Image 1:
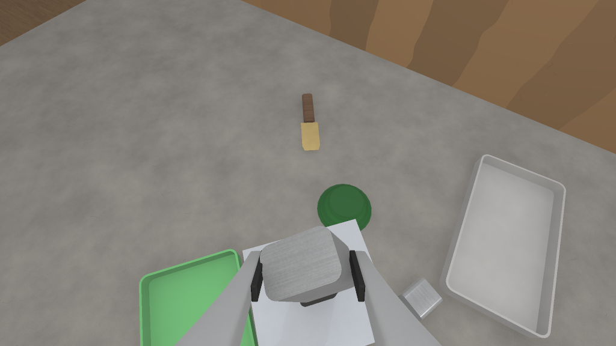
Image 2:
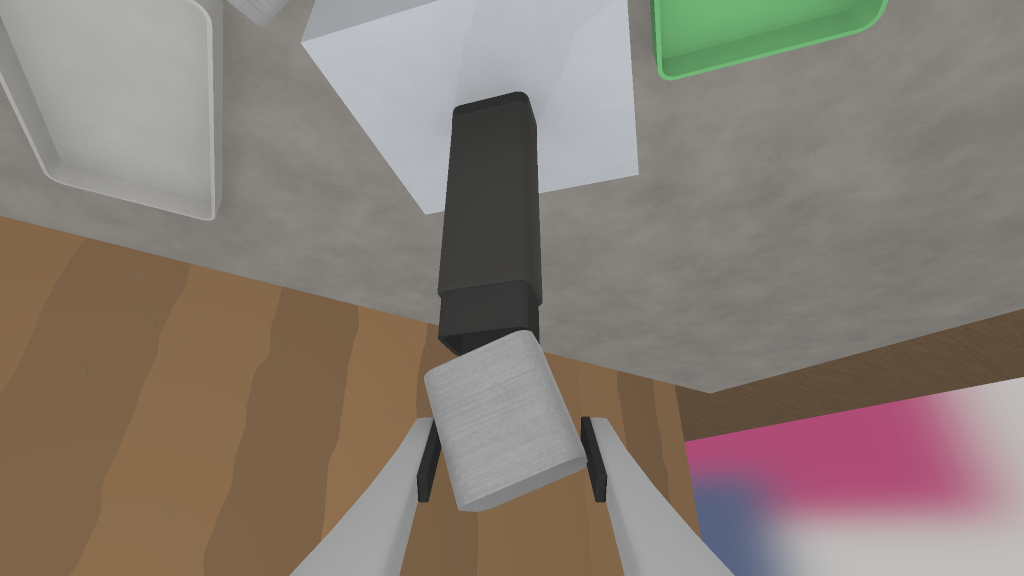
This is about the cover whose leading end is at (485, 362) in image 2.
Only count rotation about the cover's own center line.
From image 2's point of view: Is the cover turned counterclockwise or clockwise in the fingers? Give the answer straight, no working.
counterclockwise

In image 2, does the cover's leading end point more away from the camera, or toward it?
away

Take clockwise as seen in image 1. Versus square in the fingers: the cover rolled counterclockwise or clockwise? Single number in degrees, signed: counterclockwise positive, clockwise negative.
15

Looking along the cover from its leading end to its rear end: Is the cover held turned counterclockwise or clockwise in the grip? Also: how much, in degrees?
clockwise, 15°
